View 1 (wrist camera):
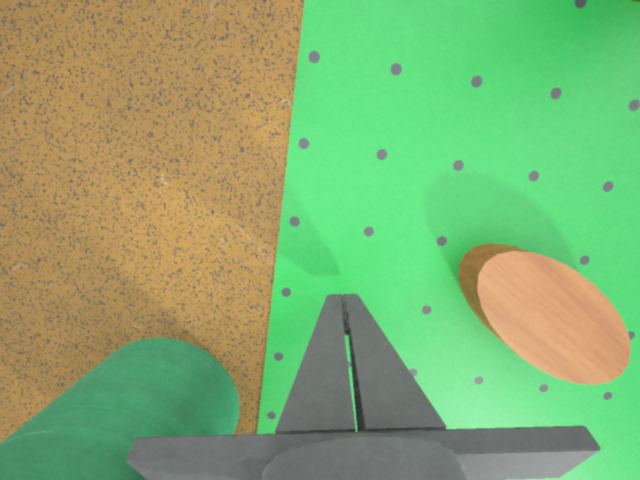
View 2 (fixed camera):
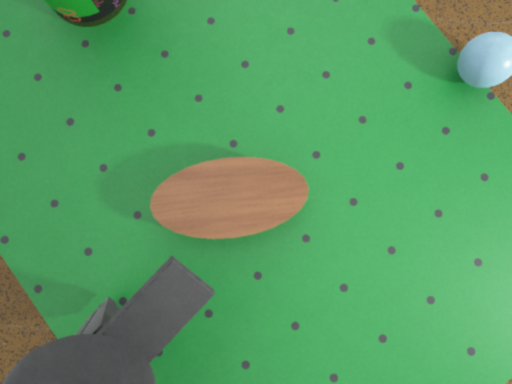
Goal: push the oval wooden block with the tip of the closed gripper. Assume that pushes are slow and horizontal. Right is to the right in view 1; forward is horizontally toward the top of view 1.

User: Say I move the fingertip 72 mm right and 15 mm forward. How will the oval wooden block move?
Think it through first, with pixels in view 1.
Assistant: The push goes from (342, 296) to (493, 265).
In view 1, it goes mostly right.
The center of mass is at (541, 312). Projected to the push's height, it's at (537, 310).
The push's line passes above the center of mass.
Pushing right, above the center of mass, turns it clockwise.
Answer: It slides, and turns clockwise by about 15° (seen from above).

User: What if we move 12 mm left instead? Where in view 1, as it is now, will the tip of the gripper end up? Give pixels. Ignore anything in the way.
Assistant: (316, 296)

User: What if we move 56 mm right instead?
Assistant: (456, 296)
